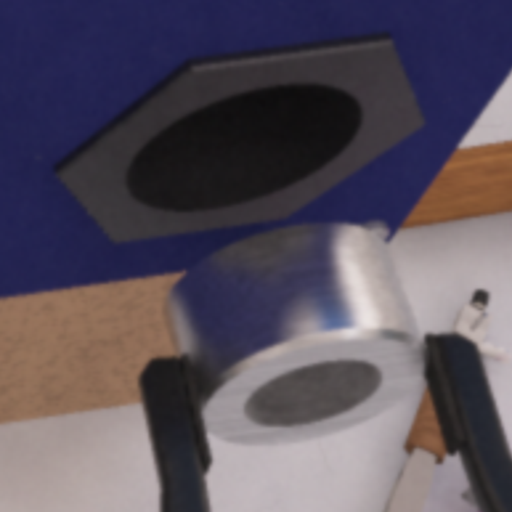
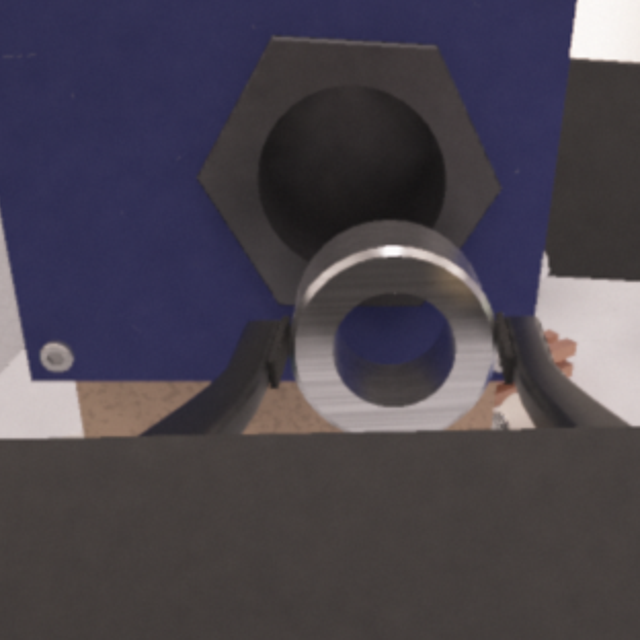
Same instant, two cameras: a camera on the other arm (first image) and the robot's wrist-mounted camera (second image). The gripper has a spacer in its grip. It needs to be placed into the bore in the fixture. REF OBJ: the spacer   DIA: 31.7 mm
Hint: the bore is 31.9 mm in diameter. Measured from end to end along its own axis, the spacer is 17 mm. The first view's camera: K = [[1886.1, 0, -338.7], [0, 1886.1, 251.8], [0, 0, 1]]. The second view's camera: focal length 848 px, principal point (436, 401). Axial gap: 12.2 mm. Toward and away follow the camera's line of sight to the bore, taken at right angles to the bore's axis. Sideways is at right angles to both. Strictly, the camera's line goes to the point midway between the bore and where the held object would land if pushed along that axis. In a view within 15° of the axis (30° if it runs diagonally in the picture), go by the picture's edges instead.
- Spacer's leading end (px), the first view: (274, 286)
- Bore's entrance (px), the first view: (242, 150)
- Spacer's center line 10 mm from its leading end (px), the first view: (296, 348)
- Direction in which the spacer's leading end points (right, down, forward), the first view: [-0.12, -0.83, 0.54]
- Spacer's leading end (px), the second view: (390, 313)
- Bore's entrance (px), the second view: (353, 184)
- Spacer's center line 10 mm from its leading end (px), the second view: (392, 334)
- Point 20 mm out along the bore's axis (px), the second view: (358, 221)
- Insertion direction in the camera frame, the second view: [-0.13, -0.49, 0.86]
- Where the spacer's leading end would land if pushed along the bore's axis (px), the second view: (384, 286)
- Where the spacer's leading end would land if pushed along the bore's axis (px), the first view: (248, 212)
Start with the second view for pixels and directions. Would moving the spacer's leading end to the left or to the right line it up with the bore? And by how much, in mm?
Left, 2.4 mm
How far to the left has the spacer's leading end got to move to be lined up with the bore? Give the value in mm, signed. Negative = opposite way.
2.4
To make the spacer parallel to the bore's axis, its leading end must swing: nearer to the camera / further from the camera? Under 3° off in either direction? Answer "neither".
Nearer
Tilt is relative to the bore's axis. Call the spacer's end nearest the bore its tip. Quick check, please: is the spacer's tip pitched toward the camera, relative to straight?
No
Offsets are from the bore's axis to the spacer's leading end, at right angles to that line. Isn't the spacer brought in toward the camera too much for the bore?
No
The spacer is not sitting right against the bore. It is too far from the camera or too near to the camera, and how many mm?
Too far from the camera, by 19.2 mm.
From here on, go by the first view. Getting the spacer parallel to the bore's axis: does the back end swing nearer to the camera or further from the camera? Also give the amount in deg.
Further, 5°
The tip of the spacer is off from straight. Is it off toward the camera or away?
away
